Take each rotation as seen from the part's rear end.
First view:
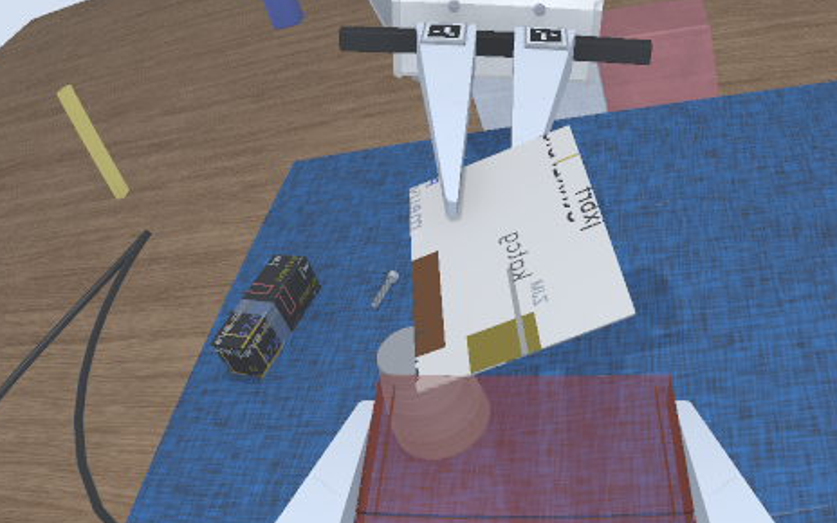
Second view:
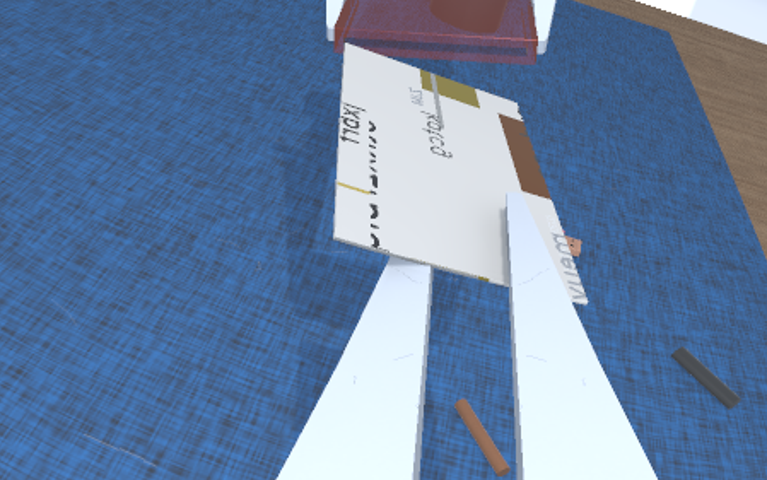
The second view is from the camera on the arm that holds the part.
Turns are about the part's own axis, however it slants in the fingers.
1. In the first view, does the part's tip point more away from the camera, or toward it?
toward

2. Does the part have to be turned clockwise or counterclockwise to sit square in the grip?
counterclockwise

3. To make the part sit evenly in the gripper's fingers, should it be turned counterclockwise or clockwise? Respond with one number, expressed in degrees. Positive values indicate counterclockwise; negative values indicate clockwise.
24
